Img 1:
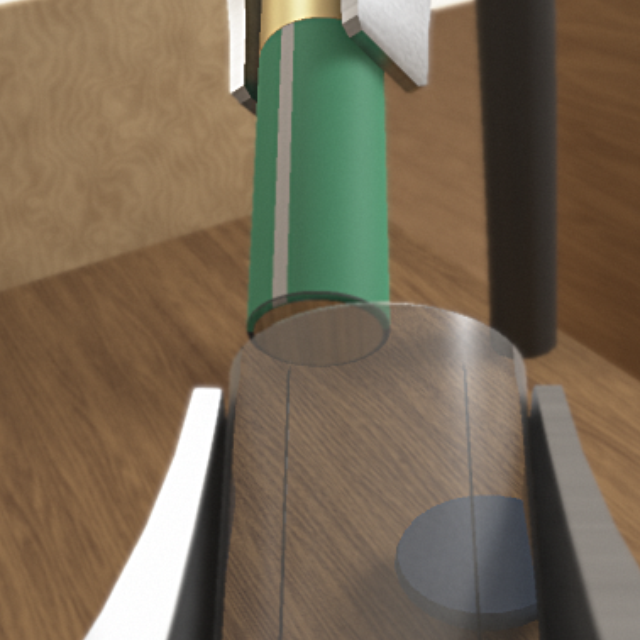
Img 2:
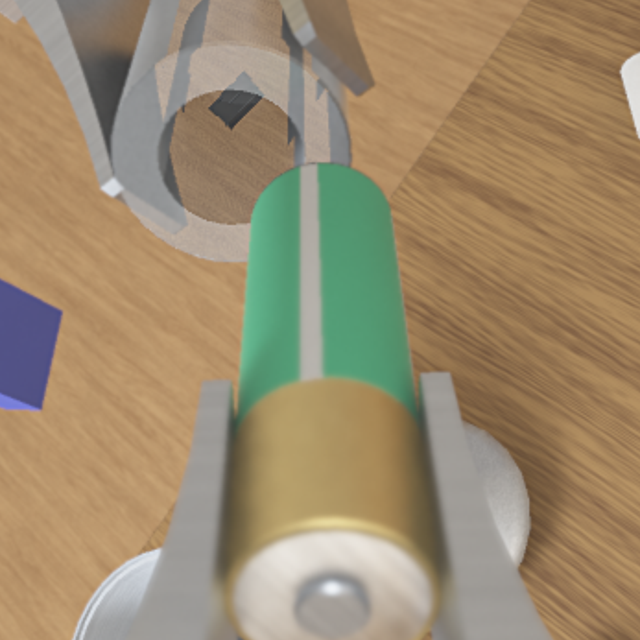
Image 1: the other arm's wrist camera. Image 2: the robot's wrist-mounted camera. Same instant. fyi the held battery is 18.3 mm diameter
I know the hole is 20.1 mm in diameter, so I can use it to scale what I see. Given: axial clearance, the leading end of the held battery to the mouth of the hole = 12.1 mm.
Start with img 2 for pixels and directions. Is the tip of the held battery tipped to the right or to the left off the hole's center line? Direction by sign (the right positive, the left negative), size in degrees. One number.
0
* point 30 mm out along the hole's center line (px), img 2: (219, 277)
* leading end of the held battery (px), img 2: (321, 225)
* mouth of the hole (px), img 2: (231, 159)
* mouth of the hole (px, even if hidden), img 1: (376, 379)
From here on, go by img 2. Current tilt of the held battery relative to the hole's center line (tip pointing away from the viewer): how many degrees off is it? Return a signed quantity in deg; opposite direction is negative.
+1
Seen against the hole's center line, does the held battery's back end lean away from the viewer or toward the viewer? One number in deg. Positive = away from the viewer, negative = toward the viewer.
-1
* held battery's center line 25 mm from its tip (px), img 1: (320, 177)
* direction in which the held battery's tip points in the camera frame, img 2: [0.04, -0.60, 0.80]
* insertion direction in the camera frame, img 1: [-0.02, 0.89, -0.45]
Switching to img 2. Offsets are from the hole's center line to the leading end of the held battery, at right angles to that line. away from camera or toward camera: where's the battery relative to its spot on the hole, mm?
away from camera, 3.0 mm
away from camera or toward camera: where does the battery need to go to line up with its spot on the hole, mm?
toward camera, 3.0 mm
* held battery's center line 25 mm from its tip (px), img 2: (324, 334)
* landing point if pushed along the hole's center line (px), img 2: (319, 182)
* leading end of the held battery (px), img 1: (318, 334)
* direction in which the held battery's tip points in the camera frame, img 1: [-0.01, 0.90, -0.44]
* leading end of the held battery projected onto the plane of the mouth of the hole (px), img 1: (316, 419)
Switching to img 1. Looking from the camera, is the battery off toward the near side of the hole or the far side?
Far side
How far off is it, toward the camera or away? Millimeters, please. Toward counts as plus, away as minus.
-10.5 mm
